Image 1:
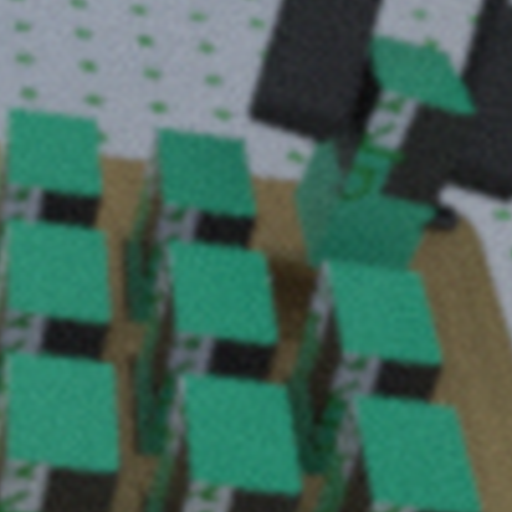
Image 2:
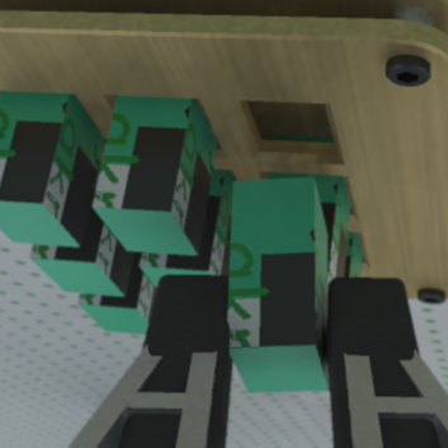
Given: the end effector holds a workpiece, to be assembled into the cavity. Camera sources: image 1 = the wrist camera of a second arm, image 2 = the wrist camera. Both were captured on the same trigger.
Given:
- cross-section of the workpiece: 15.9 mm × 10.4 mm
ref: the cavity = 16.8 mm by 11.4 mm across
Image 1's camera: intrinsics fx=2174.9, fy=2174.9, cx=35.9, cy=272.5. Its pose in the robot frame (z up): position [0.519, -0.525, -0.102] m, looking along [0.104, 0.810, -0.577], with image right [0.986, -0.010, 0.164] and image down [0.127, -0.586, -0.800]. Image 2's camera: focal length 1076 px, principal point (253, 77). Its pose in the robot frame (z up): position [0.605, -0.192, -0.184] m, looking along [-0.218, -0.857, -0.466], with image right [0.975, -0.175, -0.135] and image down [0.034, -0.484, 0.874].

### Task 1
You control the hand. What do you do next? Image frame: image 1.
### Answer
Tilt the workpiece's tail end 5° left and 7° closer to the camera, pivoting on its leading end. Move the workpiece 0.5 mm left and 2.3 mm farther from the camera. Then guide it straight in.
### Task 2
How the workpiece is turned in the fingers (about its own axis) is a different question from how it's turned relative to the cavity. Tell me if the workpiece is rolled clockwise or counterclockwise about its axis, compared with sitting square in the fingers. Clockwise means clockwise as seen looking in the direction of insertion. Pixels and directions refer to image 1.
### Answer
counterclockwise
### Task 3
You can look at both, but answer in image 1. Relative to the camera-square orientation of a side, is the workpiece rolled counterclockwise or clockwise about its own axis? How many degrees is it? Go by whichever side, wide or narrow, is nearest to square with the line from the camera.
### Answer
counterclockwise, 19°
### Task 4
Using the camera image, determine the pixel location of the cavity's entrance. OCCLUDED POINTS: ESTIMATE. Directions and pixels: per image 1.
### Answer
(322, 299)
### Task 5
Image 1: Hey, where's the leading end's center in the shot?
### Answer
(344, 242)
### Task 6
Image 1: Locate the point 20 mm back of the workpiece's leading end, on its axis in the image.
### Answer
(410, 88)
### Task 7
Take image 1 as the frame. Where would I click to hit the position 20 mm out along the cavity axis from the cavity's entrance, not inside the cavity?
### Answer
(365, 156)
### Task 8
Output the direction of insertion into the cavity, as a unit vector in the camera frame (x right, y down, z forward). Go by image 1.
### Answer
[-0.16, 0.80, 0.58]
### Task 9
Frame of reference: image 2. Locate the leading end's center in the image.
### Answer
(281, 207)
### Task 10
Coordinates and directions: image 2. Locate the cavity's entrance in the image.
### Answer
(289, 133)
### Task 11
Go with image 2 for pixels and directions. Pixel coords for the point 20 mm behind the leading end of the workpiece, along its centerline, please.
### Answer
(280, 353)
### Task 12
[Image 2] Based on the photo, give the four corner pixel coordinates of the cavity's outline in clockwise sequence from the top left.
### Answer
(236, 103), (323, 107), (337, 161), (258, 157)
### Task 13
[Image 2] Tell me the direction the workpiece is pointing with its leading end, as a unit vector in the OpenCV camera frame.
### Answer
[0.02, -0.82, 0.57]
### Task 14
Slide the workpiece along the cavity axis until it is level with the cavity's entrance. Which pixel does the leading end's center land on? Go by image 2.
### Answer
(290, 141)
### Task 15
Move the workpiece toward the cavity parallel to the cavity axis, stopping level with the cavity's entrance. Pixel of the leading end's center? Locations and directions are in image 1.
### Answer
(323, 311)
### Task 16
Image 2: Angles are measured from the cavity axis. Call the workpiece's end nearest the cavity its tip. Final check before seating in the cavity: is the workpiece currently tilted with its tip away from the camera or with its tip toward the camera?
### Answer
It is tilted with its tip 7° away from the camera.
